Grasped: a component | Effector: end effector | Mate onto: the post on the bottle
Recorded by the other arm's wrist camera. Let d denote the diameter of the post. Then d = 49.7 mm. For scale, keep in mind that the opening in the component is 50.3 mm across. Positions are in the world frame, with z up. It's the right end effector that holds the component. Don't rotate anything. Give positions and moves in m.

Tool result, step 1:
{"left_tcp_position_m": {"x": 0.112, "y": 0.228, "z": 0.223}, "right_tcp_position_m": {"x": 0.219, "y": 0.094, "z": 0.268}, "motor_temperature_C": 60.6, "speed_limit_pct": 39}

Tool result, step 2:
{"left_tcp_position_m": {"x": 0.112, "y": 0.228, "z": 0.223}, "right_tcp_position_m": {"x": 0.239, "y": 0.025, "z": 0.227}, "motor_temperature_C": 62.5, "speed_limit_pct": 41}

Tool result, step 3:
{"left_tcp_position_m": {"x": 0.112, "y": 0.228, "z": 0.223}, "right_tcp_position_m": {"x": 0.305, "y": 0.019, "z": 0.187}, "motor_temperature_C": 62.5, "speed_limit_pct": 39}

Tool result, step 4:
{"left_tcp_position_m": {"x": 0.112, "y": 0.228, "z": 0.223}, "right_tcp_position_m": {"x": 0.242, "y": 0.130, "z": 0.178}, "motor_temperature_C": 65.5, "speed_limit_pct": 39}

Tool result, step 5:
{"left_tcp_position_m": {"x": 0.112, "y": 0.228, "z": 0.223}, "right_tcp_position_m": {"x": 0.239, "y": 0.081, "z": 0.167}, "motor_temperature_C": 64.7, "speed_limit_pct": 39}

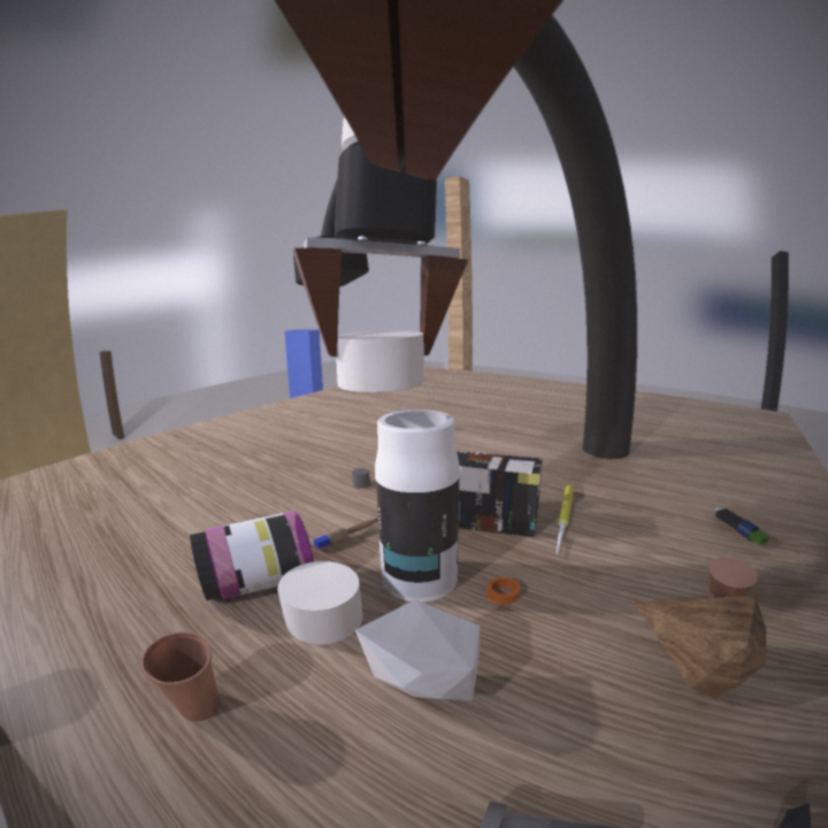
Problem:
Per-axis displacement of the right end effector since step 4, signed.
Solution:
{"x": -0.003, "y": -0.049, "z": -0.011}
